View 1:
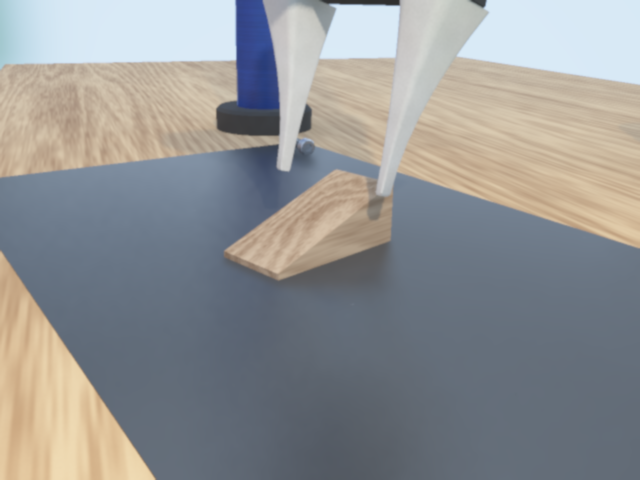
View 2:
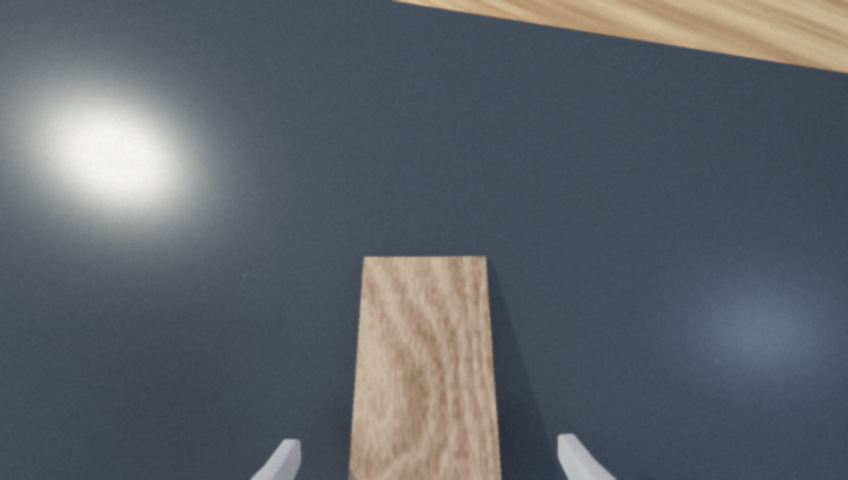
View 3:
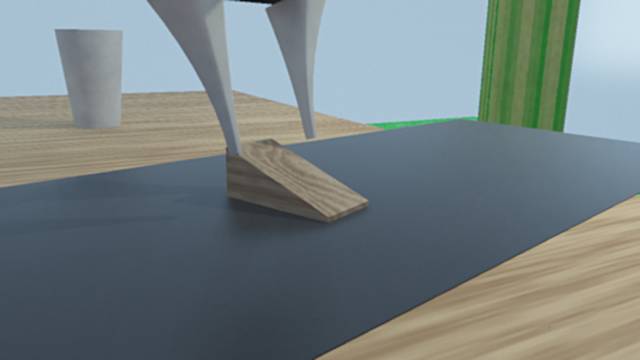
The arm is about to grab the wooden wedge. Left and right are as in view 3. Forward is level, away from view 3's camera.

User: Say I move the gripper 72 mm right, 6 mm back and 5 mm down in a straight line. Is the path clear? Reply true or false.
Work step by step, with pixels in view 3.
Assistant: Path of the gripper's tip: (277, 146) to (401, 159)
Height above the table: 31 mm to 26 mm
Nothing is in the way.
Answer: true
